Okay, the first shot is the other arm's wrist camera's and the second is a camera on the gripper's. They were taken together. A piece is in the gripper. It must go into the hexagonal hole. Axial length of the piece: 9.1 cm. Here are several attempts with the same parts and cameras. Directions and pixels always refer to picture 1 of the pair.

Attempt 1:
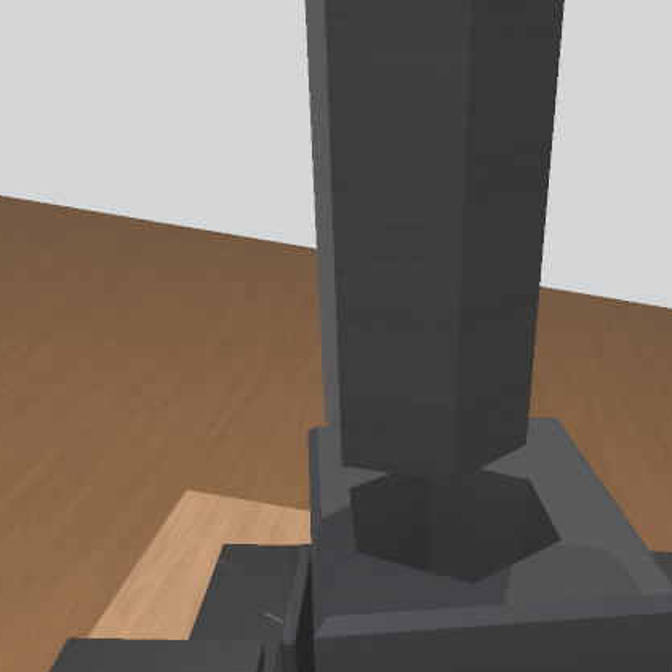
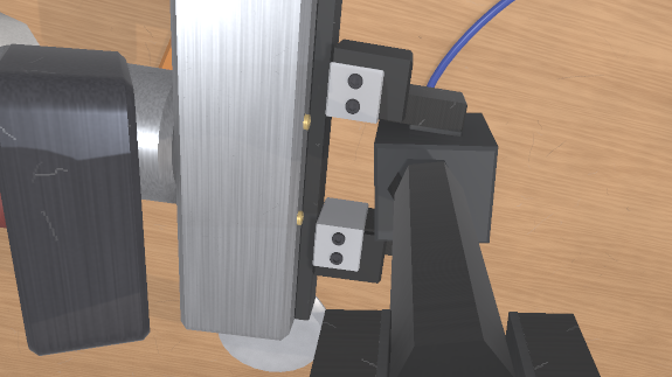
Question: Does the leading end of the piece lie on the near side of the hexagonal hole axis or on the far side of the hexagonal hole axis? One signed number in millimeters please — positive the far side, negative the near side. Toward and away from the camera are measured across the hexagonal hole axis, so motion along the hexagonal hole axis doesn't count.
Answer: 0.5
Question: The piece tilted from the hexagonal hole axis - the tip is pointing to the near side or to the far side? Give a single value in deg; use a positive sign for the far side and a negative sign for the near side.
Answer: -0.8

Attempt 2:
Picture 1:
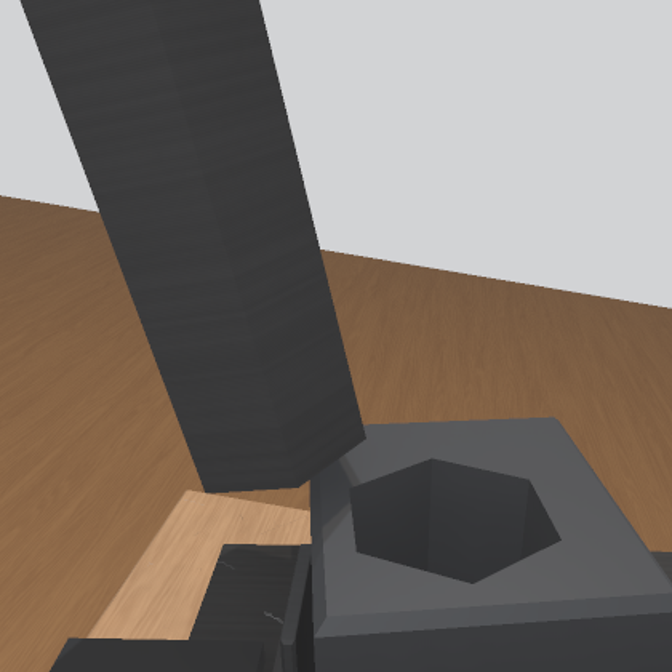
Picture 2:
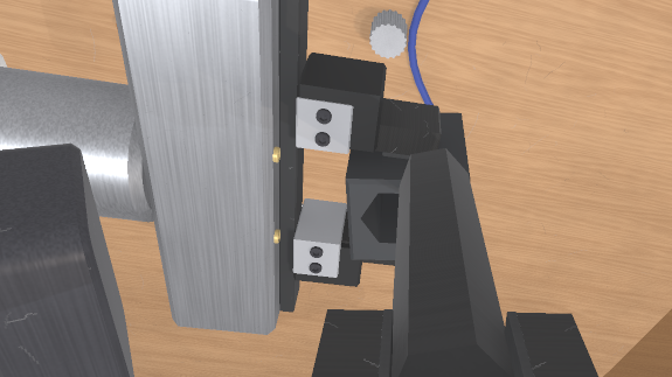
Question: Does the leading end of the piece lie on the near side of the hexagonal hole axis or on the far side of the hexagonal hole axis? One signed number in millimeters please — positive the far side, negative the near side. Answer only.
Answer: 9.9
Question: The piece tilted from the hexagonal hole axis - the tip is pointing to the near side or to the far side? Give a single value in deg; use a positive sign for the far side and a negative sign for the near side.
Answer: 0.8

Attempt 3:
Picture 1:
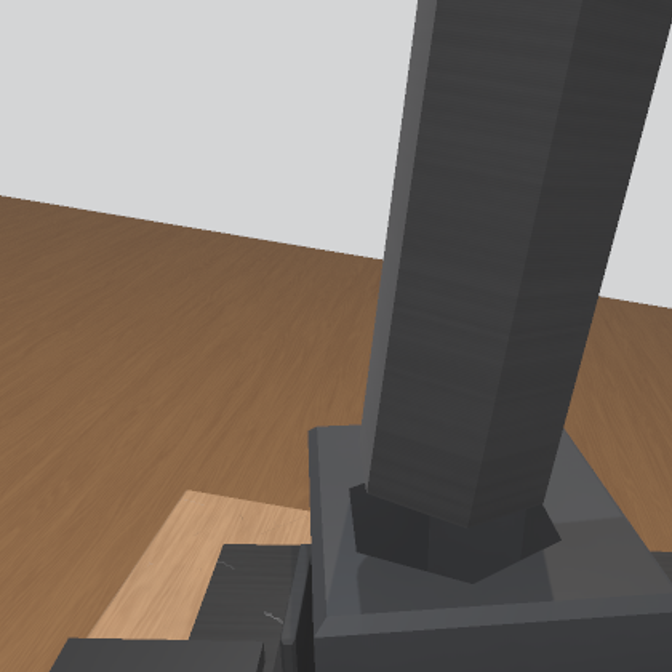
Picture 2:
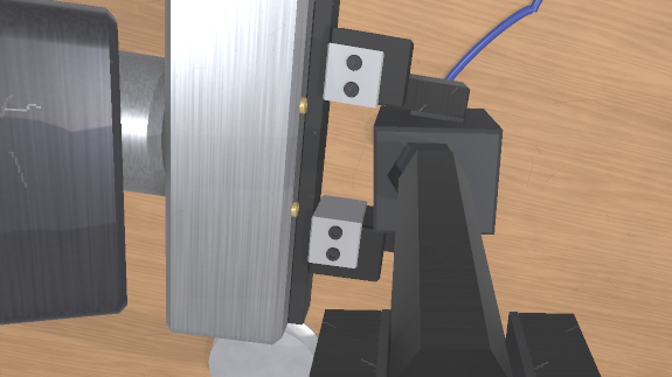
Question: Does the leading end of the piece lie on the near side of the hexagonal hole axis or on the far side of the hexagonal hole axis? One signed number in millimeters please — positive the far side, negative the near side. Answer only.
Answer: 2.2
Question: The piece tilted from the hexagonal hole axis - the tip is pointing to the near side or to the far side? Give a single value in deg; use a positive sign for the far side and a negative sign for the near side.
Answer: -1.2
